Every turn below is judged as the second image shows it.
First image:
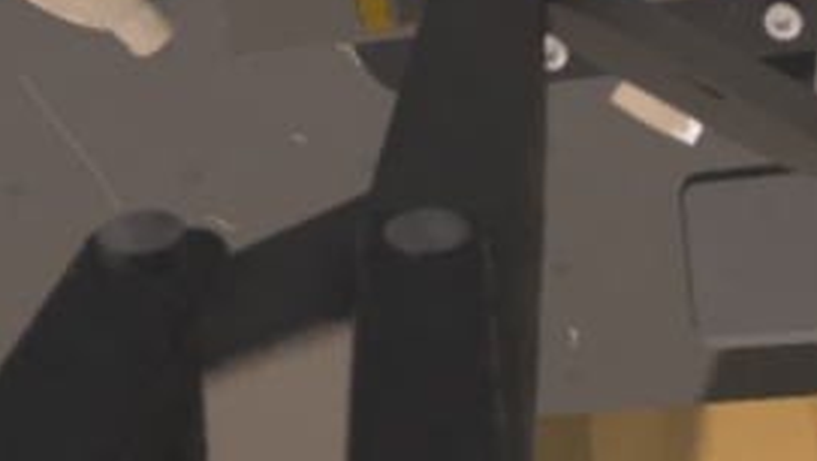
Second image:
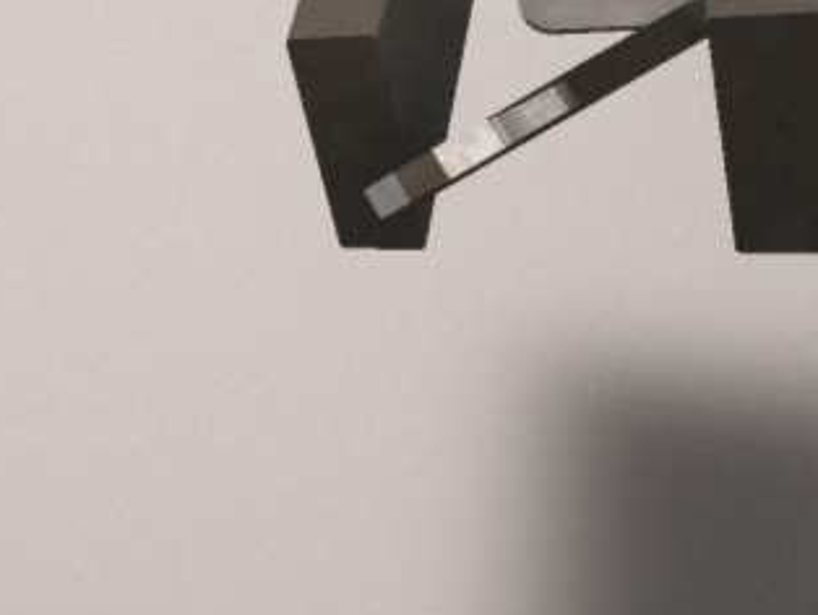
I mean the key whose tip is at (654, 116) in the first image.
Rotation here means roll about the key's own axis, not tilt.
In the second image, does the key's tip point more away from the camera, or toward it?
toward

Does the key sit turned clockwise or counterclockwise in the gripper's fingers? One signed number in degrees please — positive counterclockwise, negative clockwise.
29
